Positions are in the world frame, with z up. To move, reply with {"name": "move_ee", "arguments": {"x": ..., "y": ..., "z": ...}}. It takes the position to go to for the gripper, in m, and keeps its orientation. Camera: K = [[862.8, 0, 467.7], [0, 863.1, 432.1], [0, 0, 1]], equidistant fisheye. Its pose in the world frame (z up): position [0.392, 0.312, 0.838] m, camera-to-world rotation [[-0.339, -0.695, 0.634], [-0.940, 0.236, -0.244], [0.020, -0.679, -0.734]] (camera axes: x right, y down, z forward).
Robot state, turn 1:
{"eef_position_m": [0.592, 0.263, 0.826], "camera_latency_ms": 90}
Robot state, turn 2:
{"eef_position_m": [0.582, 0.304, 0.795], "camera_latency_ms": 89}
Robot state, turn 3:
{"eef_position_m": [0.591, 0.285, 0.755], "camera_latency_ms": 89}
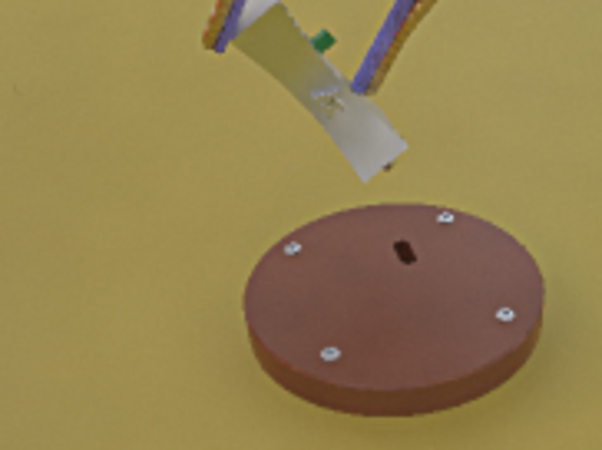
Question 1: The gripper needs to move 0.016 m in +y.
{"name": "move_ee", "arguments": {"x": 0.591, "y": 0.301, "z": 0.755}}
